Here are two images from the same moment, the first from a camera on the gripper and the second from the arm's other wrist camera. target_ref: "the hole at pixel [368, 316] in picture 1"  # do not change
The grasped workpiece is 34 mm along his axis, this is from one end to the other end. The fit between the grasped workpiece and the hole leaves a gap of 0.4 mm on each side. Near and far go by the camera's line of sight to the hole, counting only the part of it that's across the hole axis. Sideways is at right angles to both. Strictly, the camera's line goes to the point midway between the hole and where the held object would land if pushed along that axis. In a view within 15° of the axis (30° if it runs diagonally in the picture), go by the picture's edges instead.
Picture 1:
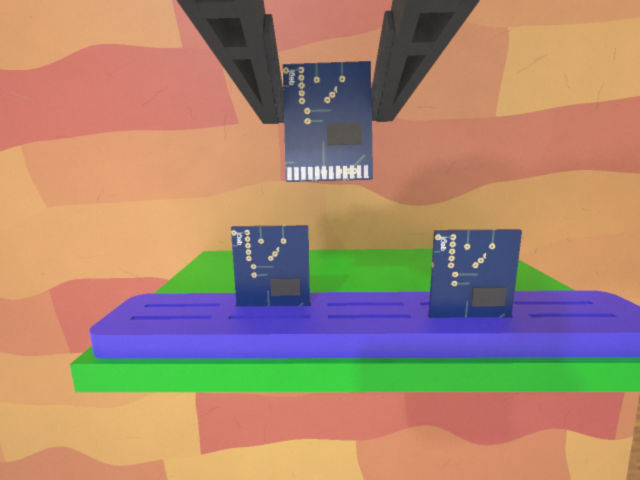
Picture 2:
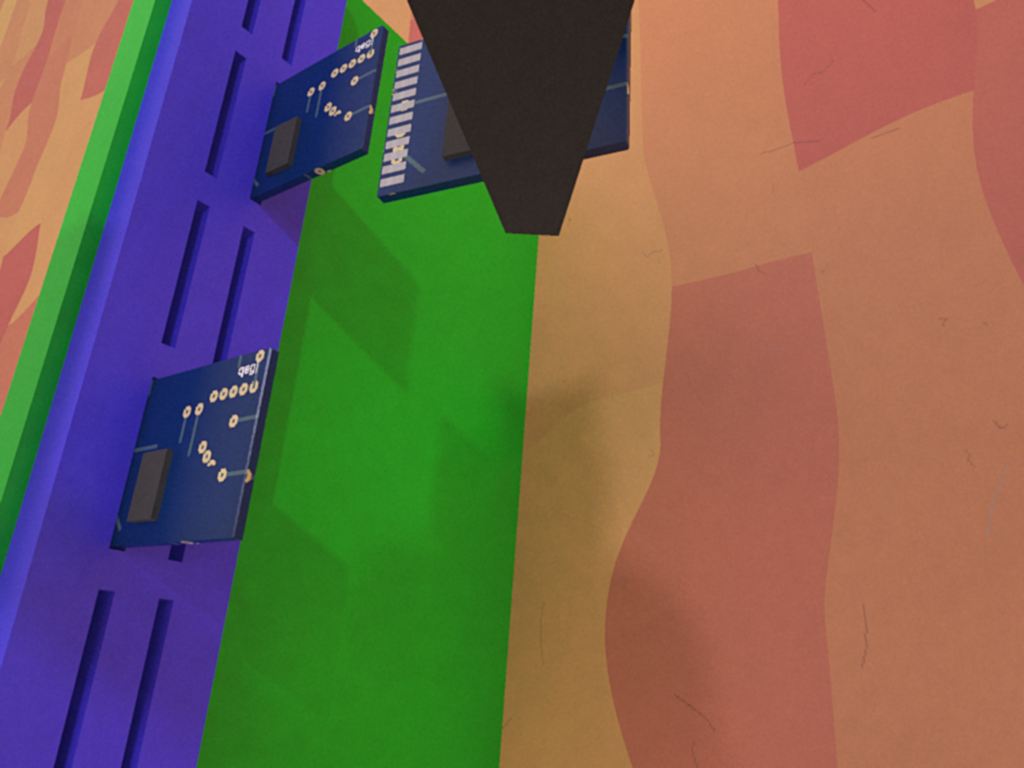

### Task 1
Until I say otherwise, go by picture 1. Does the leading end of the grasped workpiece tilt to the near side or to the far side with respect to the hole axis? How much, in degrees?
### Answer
12° to the near side
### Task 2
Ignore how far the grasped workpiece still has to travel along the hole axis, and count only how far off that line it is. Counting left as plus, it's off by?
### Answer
12.2 mm
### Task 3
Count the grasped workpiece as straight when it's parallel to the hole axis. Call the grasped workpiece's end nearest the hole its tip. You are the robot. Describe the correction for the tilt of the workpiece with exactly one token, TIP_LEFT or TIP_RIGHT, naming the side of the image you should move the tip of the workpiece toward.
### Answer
TIP_LEFT
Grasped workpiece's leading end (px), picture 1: (329, 180)
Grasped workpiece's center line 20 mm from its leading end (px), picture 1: (327, 111)
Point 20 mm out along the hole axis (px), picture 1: (370, 255)
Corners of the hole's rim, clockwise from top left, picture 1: (327, 314), (409, 314), (411, 317), (327, 318)
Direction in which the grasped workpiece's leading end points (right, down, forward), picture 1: [0.03, 1.00, 0.03]
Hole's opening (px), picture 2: (186, 271)
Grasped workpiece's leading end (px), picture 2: (390, 122)
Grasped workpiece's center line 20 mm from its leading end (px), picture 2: (525, 86)
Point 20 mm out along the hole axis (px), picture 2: (265, 240)
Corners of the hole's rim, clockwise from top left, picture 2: (197, 199), (210, 206), (175, 348), (161, 343)
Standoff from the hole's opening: 42.6 mm
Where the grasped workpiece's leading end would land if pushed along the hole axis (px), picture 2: (205, 208)
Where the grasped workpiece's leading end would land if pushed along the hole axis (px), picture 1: (330, 315)
